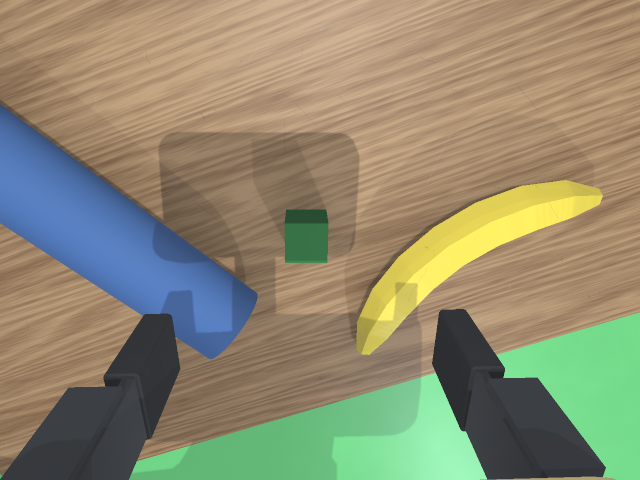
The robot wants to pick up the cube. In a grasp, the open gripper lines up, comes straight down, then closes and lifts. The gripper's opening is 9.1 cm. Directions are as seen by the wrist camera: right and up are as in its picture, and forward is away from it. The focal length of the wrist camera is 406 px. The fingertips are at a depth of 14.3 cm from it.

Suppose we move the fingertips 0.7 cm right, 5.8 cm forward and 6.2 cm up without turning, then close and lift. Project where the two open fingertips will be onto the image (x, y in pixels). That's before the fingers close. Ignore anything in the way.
[231, 187] and [415, 186]

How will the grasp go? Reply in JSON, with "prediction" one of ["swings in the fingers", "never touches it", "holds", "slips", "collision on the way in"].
{"prediction": "never touches it"}
